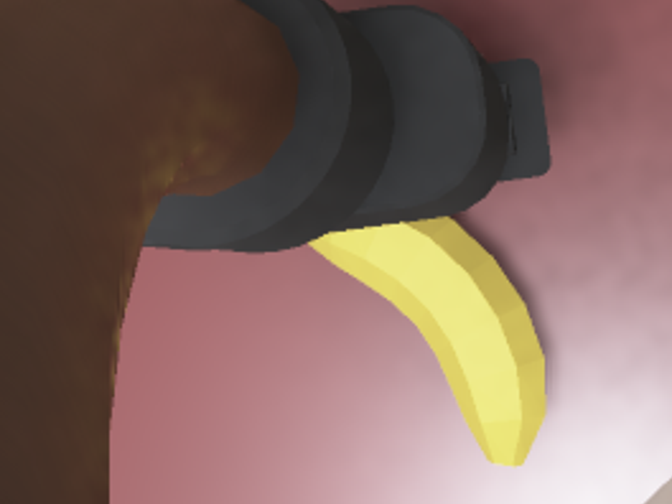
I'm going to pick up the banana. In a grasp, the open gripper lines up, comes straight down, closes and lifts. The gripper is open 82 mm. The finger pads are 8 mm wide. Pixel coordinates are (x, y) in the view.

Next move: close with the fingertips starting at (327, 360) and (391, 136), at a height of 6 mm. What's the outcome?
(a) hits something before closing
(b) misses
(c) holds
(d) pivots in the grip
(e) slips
c
